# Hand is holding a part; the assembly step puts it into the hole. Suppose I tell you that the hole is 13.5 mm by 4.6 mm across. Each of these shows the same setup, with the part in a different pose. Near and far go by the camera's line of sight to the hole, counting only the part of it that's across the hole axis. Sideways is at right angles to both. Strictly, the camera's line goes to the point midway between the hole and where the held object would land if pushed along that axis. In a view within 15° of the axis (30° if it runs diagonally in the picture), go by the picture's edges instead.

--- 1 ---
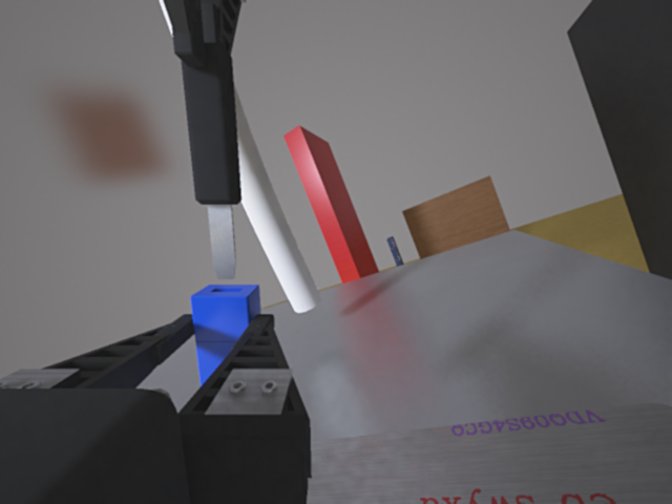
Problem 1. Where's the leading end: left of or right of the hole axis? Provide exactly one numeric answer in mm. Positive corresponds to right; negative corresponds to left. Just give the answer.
0
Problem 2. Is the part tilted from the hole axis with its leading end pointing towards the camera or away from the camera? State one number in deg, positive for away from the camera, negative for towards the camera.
0
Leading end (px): (226, 279)
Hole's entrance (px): (227, 290)

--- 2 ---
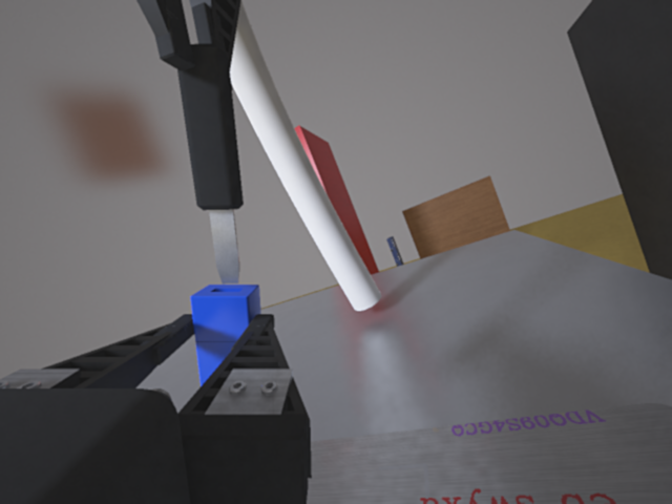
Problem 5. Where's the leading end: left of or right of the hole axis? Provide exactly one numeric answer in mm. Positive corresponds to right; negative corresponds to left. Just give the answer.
2
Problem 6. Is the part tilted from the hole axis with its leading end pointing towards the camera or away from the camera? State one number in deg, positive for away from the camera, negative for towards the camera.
1
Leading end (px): (230, 283)
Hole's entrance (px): (227, 290)

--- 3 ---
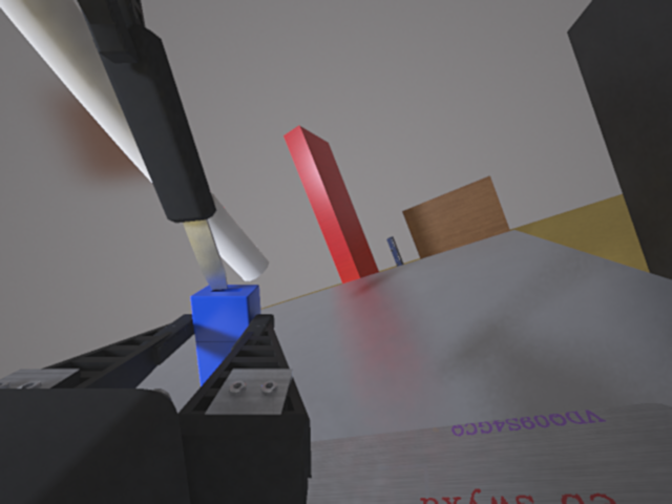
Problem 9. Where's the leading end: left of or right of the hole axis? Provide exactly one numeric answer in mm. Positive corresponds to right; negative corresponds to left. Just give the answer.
-3
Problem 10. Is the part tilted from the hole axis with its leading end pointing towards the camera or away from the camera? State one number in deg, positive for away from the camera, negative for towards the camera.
10
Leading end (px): (219, 288)
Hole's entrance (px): (227, 290)

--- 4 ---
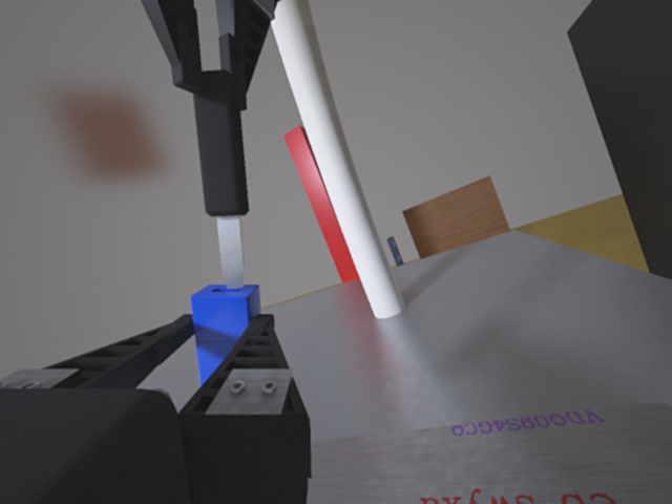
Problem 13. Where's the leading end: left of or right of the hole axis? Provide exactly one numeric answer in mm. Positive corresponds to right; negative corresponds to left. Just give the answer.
4
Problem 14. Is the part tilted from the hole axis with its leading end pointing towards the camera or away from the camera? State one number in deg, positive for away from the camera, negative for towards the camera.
-6
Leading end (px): (235, 288)
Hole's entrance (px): (227, 290)

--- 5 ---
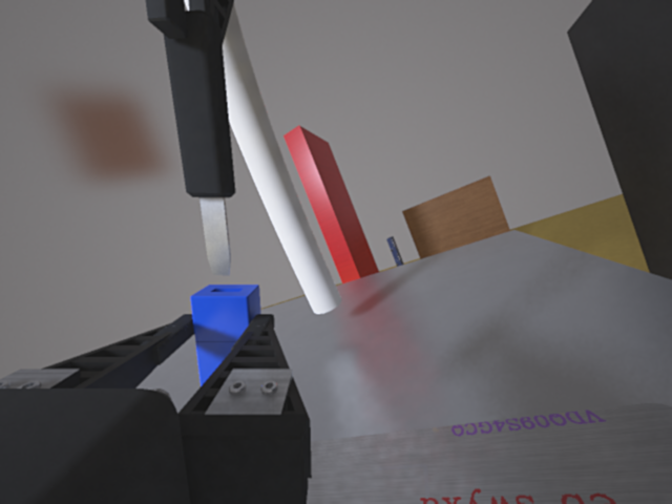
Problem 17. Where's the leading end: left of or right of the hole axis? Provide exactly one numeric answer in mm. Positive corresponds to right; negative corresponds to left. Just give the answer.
-2
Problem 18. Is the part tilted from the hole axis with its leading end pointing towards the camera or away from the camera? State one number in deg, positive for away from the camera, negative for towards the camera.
5
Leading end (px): (221, 274)
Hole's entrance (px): (227, 290)

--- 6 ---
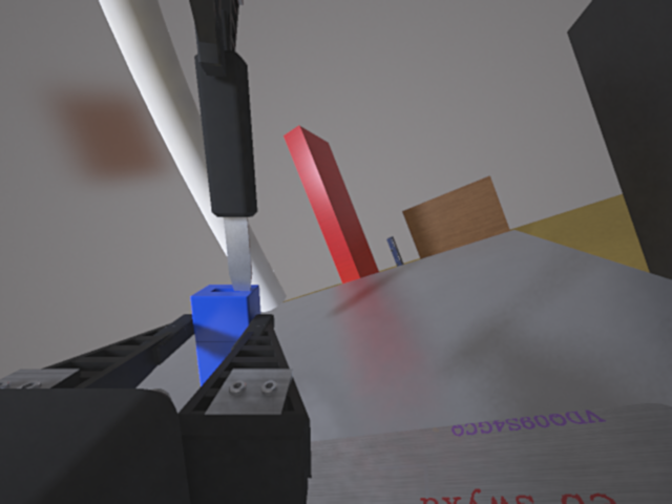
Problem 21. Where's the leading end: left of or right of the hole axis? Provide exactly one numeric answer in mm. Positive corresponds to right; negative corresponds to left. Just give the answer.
6
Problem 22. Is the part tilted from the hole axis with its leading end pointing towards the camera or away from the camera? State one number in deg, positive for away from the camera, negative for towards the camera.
2
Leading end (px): (242, 290)
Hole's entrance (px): (227, 290)

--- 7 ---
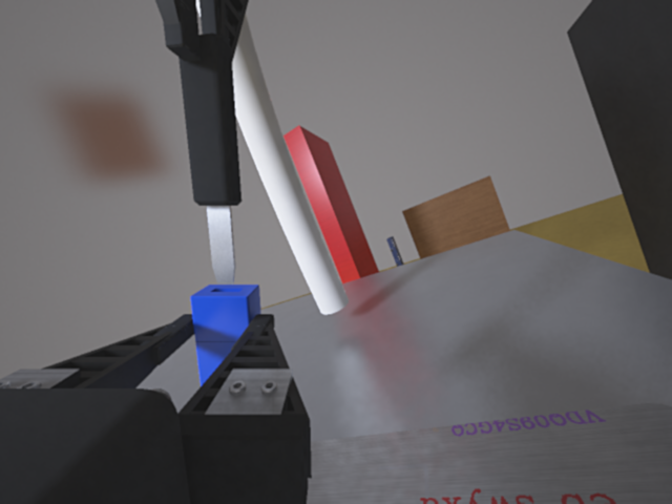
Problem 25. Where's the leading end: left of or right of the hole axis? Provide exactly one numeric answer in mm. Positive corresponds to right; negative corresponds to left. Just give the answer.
0
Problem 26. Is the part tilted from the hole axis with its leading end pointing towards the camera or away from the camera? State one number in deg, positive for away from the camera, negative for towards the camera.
0
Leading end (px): (225, 283)
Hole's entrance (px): (227, 290)

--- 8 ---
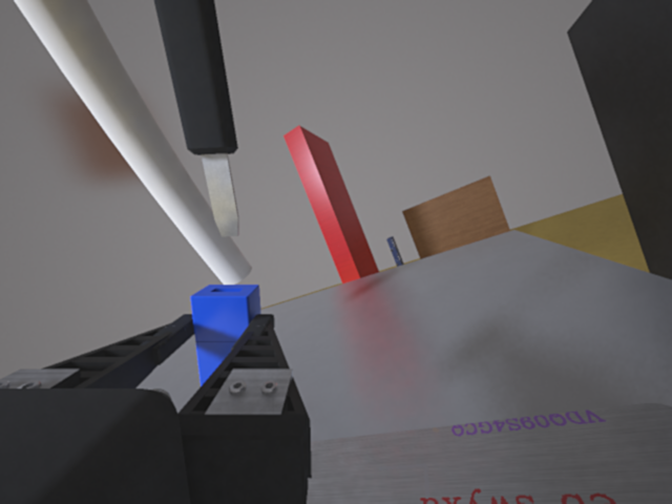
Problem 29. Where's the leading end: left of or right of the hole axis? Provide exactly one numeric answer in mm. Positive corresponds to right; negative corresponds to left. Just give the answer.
3
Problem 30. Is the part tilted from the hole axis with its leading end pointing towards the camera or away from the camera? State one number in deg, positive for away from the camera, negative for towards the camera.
7
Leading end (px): (230, 236)
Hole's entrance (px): (227, 290)
